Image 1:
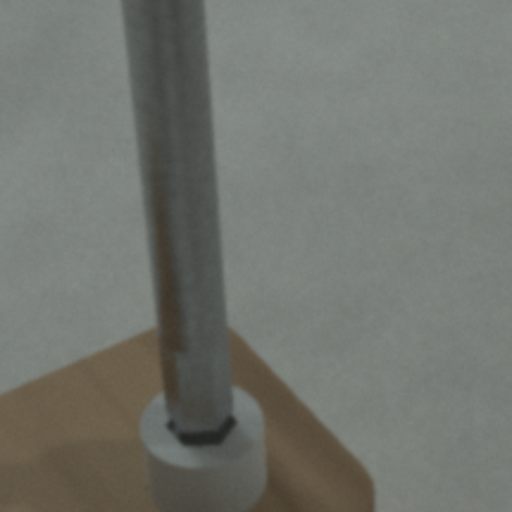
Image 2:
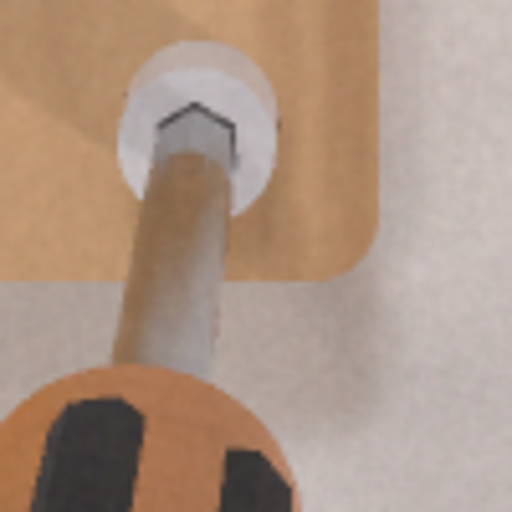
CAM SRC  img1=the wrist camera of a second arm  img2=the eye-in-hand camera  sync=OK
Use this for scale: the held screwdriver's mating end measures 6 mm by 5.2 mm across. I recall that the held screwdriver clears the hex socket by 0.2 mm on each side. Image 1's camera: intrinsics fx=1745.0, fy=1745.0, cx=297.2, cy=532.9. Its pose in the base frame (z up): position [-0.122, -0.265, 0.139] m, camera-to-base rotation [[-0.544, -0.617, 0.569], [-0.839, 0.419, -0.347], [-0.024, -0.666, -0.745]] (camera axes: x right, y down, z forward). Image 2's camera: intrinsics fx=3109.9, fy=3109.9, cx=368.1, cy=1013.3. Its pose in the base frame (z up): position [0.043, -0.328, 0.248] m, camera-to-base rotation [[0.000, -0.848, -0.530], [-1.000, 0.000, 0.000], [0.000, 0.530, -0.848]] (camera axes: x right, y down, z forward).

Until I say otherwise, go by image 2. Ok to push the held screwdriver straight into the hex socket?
Yes. It's lined up and straight, so guide it straight in.
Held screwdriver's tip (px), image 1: (200, 413)
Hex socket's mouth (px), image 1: (201, 423)
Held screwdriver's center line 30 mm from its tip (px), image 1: (174, 133)
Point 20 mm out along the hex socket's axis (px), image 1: (185, 248)
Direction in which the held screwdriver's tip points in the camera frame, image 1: [0.02, 0.67, 0.75]
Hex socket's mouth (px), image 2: (196, 147)
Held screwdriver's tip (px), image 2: (195, 151)
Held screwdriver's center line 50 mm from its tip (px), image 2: (153, 411)
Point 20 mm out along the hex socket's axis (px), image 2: (182, 237)
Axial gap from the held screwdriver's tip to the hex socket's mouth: 1.2 mm
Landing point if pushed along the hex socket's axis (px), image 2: (196, 146)
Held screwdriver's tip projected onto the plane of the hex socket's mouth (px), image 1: (201, 423)

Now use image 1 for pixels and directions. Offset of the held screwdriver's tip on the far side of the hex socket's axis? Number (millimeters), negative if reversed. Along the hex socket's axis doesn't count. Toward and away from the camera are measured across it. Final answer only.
0.1

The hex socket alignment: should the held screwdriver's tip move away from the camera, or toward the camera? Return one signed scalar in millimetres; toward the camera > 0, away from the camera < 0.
0.1
